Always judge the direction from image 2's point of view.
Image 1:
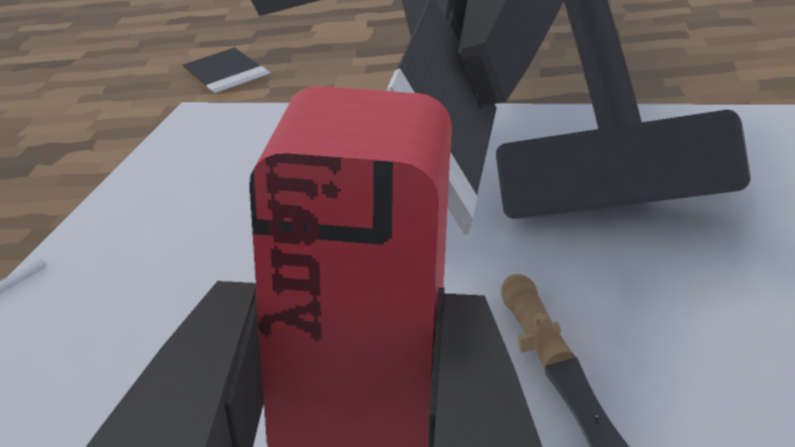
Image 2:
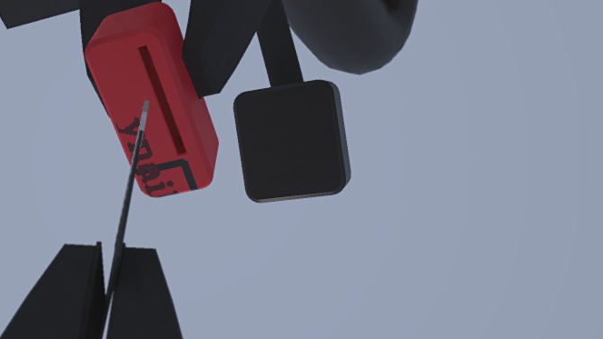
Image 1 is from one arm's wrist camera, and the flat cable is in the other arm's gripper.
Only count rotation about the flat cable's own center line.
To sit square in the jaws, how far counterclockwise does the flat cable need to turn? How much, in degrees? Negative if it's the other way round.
11
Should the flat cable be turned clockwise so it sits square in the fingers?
no
